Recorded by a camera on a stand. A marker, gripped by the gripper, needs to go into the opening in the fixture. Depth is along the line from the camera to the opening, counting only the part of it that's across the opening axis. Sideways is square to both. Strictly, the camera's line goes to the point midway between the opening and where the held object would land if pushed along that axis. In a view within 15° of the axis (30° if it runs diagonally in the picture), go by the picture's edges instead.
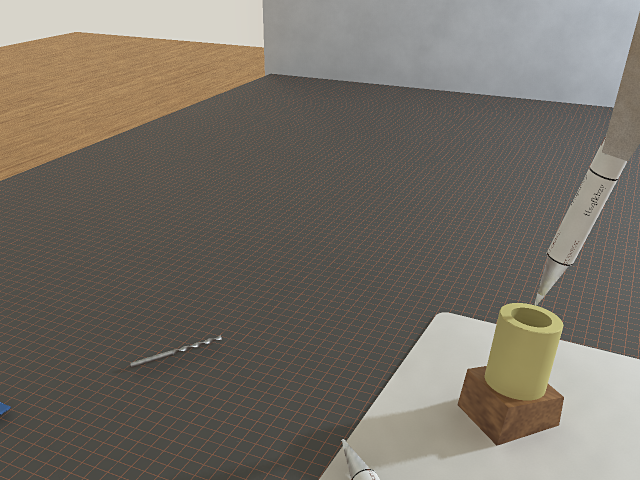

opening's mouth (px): (531, 317)
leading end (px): (535, 304)
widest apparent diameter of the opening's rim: 42 px
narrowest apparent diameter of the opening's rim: 17 px
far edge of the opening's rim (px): (533, 309)
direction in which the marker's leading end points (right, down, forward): [-0.25, 0.83, 0.50]
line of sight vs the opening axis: 65°
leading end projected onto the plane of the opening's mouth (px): (532, 315)
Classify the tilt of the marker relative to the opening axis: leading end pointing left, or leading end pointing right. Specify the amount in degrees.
left, 11°
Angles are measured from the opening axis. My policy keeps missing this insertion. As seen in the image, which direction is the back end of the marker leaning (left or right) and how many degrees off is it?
Right, 11 degrees
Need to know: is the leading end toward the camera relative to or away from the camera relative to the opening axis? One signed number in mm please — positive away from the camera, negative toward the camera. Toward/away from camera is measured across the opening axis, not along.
+2
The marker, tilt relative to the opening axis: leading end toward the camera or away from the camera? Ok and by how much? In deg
away, 5°
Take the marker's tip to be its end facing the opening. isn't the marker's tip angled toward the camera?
no
